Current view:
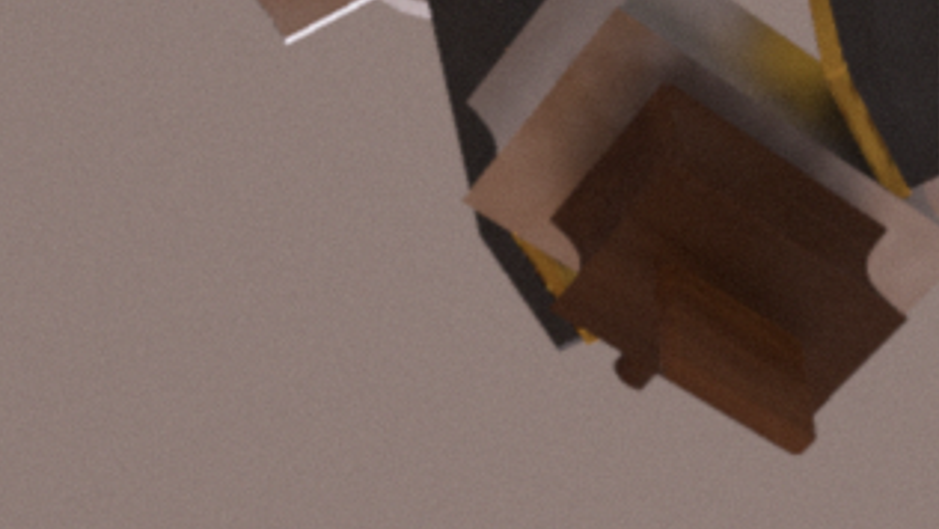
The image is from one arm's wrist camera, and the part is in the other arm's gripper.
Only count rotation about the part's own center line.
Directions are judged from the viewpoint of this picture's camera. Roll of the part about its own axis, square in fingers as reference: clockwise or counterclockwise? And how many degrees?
counterclockwise, 25°
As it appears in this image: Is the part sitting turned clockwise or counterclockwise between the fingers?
counterclockwise
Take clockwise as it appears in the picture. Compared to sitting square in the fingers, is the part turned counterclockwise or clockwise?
counterclockwise
